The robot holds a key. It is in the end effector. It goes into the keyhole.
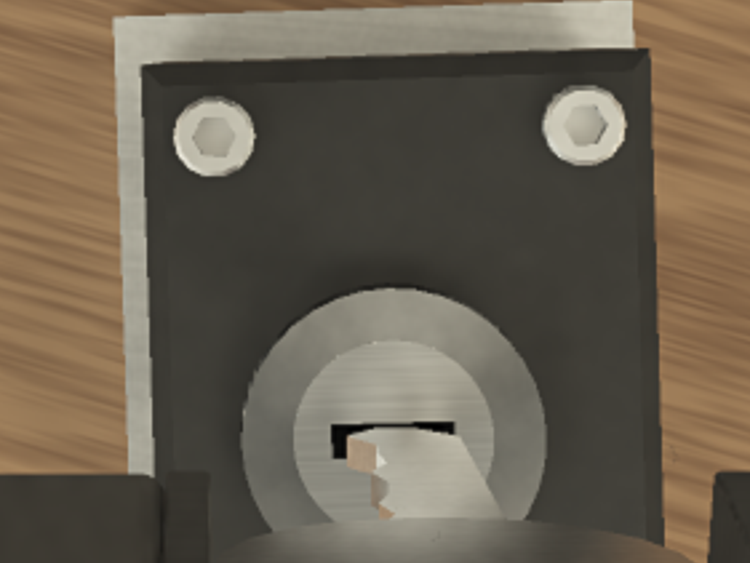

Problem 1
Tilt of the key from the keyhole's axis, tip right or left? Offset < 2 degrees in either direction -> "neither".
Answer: neither
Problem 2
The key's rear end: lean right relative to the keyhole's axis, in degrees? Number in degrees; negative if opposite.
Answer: 1
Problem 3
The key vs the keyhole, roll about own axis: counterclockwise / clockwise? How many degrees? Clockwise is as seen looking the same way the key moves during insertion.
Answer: 2 degrees clockwise
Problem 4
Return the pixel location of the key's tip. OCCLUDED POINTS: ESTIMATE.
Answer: (394, 443)
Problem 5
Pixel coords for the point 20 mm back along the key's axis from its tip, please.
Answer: (420, 506)
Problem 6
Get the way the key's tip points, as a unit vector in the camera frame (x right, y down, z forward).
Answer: [0.01, -0.04, 1.00]
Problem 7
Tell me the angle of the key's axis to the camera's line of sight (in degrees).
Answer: 12
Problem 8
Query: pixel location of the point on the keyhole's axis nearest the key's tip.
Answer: (394, 443)
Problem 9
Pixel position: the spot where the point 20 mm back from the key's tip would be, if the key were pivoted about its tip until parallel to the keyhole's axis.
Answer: (413, 500)
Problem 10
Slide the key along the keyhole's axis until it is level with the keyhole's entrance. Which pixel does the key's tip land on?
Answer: (393, 439)
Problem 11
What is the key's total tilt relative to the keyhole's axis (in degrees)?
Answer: 2
